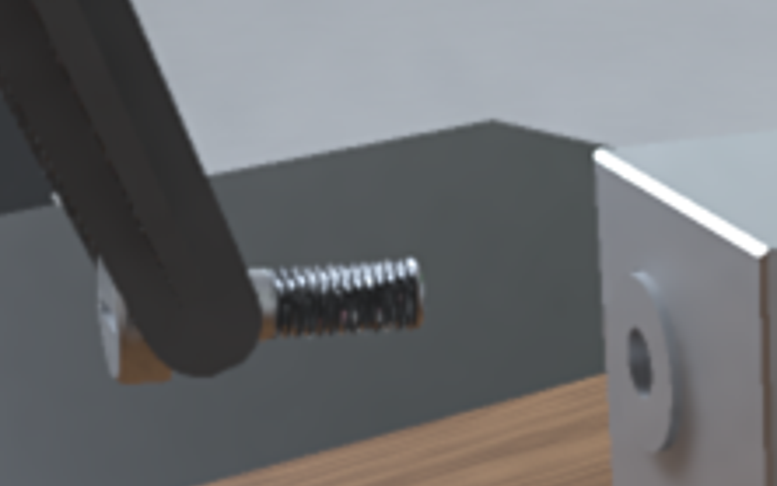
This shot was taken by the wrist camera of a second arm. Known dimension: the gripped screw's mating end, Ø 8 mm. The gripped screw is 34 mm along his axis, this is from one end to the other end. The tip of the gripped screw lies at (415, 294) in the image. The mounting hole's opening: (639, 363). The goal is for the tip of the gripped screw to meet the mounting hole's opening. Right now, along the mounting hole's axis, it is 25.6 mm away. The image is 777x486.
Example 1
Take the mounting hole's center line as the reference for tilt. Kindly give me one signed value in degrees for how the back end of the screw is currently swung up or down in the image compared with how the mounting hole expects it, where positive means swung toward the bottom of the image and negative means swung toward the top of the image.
-3°

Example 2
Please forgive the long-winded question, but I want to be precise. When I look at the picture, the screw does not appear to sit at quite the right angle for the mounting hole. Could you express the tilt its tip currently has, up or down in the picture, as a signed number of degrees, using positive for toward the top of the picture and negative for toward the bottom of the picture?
-3°

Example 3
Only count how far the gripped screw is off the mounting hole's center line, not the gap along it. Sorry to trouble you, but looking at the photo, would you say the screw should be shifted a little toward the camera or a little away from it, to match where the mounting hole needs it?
away
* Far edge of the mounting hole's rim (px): (628, 364)
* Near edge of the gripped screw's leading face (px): (424, 292)
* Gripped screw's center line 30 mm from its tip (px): (144, 312)
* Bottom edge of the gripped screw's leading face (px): (419, 328)
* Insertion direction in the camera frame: [0.92, -0.18, 0.34]
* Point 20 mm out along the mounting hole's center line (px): (475, 386)
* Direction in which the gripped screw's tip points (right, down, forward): [0.92, -0.12, 0.36]
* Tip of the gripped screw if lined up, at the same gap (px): (427, 393)
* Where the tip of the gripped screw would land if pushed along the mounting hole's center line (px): (631, 266)
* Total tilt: 4 degrees
